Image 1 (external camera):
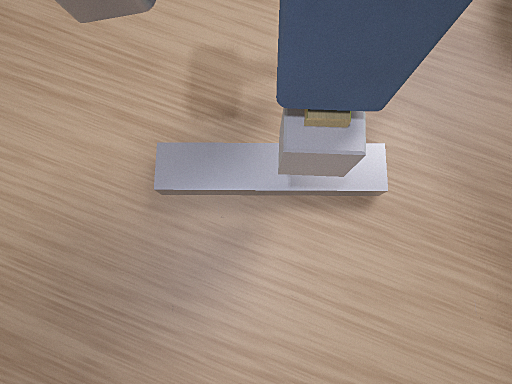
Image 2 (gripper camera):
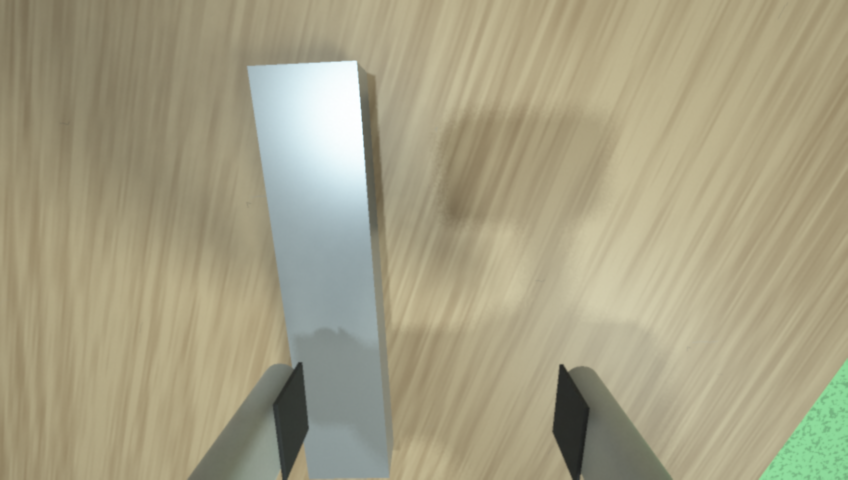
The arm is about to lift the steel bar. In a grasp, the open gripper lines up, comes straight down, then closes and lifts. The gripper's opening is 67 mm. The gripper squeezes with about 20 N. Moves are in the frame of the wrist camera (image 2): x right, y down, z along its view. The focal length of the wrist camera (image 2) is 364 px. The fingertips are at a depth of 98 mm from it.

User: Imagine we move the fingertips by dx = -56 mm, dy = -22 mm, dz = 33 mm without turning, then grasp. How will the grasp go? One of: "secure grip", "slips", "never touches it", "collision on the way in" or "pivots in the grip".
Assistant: collision on the way in

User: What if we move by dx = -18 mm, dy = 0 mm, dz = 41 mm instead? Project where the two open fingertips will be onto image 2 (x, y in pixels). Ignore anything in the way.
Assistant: (293, 350) and (468, 351)

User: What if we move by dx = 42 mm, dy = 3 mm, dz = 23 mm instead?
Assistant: (454, 377) and (657, 378)
